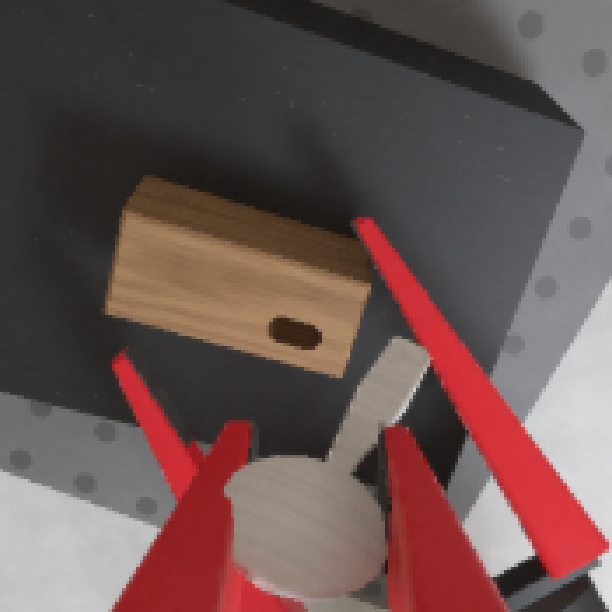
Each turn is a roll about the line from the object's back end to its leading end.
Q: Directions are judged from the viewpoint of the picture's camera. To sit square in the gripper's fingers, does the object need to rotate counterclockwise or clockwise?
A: Counterclockwise
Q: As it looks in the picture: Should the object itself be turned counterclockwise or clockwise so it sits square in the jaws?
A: Counterclockwise
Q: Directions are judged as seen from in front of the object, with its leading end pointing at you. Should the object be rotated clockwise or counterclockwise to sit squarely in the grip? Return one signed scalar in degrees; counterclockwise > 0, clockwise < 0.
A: -22
